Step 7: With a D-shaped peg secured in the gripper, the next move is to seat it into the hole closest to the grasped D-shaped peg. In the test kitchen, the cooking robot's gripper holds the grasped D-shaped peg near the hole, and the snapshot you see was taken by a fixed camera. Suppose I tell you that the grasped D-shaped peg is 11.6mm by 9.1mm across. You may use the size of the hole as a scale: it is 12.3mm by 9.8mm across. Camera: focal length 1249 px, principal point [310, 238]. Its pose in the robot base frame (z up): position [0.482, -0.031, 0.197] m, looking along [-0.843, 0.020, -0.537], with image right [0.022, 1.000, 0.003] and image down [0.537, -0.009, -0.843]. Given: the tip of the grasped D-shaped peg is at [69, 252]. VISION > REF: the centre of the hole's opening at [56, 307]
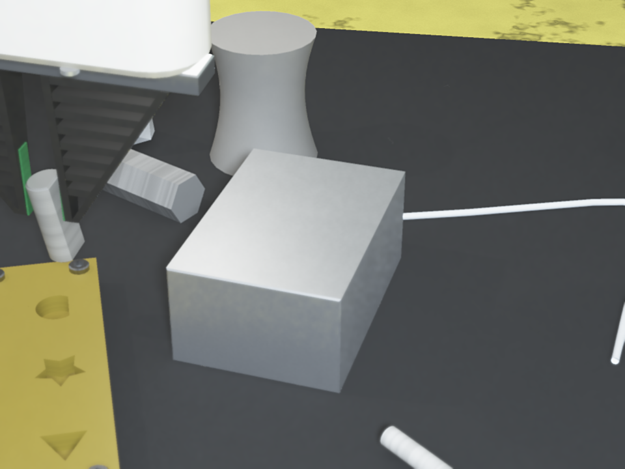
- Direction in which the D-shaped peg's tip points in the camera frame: [0.16, 0.82, 0.56]
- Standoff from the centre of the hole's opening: 15.3 mm
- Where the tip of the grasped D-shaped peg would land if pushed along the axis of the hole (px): [74, 294]

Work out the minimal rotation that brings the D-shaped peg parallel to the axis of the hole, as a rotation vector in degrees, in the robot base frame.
[-10, -2, 0]

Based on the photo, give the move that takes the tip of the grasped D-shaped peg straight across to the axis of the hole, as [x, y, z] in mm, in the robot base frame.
[6.8, -4.4, 0.0]

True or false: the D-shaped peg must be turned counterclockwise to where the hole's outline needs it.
True

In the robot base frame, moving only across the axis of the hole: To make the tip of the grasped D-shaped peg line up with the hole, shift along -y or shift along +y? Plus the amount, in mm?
4.4 mm -y

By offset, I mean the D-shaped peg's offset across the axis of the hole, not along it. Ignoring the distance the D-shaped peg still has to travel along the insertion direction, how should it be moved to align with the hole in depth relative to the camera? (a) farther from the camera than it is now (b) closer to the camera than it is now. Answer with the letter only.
b

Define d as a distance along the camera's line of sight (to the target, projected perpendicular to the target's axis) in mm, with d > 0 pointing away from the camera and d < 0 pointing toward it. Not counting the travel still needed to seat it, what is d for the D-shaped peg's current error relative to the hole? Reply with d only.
5.7

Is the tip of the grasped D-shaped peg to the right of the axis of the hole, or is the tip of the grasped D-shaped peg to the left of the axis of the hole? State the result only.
Right

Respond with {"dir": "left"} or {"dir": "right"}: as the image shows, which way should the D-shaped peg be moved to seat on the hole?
{"dir": "left"}

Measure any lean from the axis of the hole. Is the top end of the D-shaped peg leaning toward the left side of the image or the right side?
Left side

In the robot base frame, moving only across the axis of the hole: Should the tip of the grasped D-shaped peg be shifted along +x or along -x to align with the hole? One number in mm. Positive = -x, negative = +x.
-6.8

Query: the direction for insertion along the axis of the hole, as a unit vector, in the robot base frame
[0.00, 0.00, -1.00]
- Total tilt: 10 degrees
